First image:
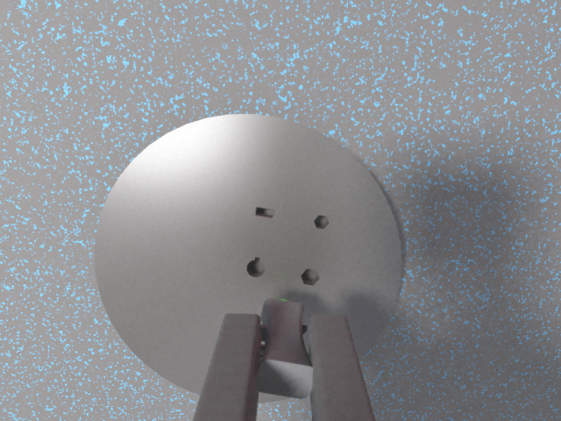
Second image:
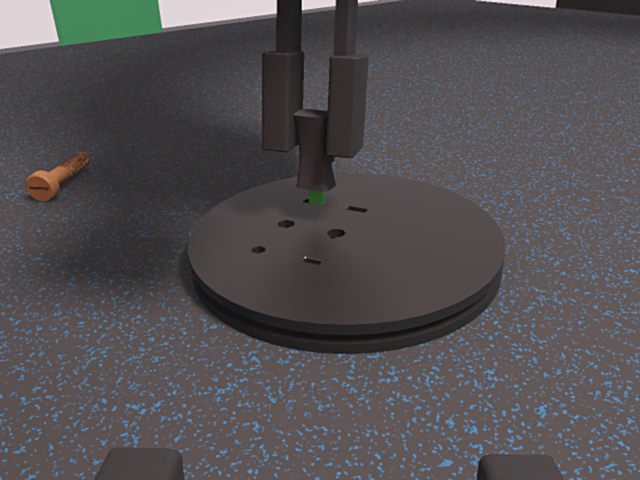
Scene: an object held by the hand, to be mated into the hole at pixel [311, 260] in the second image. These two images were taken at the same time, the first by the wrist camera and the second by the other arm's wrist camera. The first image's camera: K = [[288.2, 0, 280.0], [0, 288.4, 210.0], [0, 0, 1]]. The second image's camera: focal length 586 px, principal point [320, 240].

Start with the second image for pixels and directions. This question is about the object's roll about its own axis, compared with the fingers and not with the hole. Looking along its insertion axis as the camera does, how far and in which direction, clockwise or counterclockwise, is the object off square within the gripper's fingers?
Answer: It's 12° clockwise off square in the fingers.
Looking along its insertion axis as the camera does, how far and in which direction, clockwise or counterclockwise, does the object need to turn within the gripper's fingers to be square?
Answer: It needs to turn 12° counterclockwise in the fingers.
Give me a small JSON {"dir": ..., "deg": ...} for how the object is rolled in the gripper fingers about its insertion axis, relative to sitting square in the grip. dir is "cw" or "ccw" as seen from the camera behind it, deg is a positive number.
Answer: {"dir": "cw", "deg": 12}
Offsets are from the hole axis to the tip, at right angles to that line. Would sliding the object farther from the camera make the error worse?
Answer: Yes
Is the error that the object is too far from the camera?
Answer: Yes
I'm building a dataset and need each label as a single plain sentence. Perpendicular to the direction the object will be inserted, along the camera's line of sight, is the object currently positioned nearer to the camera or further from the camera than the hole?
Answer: It is positioned further from the camera.
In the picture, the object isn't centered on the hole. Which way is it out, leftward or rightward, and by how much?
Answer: Rightward, 2.0 mm
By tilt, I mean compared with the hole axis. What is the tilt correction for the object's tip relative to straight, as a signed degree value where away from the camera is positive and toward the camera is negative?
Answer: +2°
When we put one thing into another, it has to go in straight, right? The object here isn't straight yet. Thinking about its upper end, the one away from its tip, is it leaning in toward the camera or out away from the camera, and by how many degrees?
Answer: Out away from the camera, 2 degrees.
